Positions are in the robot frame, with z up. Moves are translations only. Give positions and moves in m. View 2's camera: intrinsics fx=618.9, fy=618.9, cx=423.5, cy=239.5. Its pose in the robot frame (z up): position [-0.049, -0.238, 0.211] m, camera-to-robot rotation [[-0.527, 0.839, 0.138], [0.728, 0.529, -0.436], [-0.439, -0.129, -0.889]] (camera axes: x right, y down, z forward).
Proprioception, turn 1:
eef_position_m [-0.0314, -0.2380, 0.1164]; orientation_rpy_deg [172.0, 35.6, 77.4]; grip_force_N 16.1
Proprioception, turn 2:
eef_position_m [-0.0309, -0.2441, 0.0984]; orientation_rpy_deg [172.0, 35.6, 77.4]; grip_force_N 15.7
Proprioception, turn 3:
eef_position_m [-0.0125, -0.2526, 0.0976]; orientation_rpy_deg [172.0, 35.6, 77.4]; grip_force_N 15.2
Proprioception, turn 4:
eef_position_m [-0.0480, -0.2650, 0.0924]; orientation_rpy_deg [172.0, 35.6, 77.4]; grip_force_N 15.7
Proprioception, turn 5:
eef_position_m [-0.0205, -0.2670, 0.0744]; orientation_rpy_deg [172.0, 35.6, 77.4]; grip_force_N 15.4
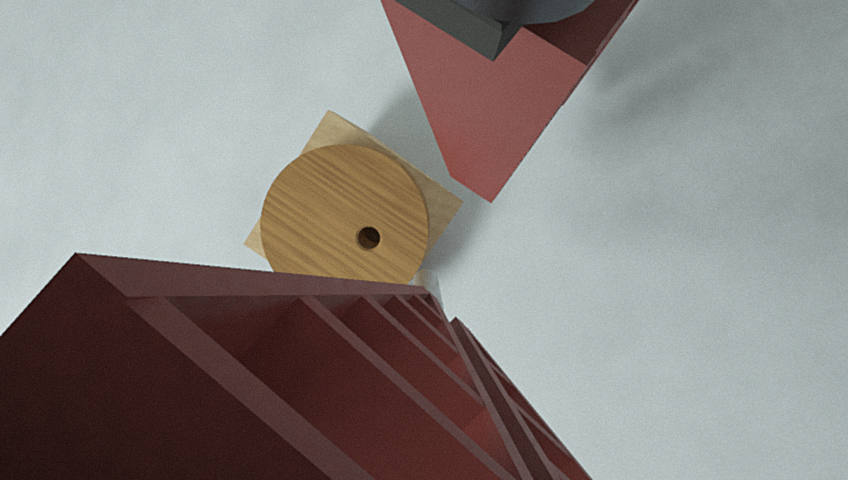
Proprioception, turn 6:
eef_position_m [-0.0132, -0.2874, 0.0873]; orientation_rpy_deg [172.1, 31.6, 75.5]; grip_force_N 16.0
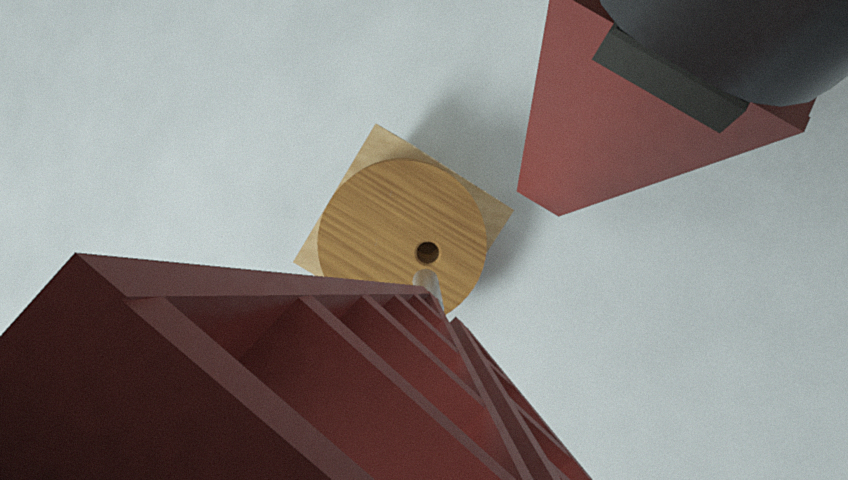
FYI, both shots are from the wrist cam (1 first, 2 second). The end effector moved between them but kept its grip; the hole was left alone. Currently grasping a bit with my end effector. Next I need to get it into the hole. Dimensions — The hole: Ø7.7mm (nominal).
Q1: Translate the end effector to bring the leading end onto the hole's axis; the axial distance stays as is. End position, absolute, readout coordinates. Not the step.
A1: [-0.0154, -0.2870, 0.0871]
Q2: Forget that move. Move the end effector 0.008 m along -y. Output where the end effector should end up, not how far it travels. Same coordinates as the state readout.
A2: [-0.0132, -0.2954, 0.0873]
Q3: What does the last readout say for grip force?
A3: 16.0 N
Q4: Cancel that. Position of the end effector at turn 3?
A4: [-0.0125, -0.2526, 0.0976]
